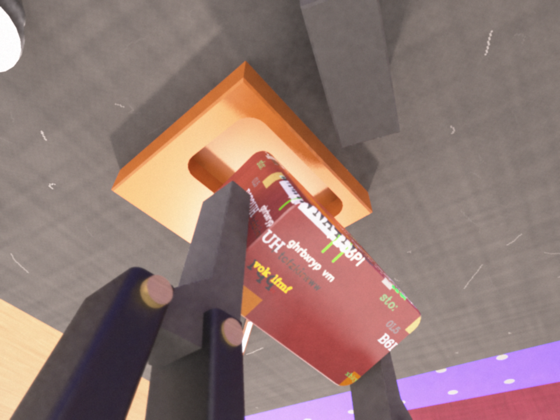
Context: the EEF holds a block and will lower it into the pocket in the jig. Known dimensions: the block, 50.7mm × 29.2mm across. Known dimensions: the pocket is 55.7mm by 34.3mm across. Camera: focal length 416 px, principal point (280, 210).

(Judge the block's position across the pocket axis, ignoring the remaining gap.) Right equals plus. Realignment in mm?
-5.1 mm
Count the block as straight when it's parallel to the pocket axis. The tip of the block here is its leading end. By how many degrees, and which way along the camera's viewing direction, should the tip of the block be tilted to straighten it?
21° toward the camera
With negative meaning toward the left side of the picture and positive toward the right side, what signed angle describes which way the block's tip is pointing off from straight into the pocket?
-13°
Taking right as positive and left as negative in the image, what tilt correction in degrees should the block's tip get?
13°
